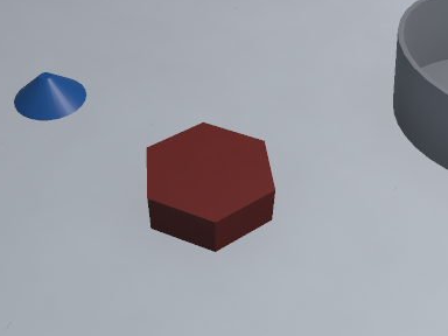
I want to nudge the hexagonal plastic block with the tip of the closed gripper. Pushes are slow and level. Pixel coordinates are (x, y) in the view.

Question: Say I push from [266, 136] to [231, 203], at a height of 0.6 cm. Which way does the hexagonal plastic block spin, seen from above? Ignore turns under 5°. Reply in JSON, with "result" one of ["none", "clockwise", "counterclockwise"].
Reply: {"result": "clockwise"}
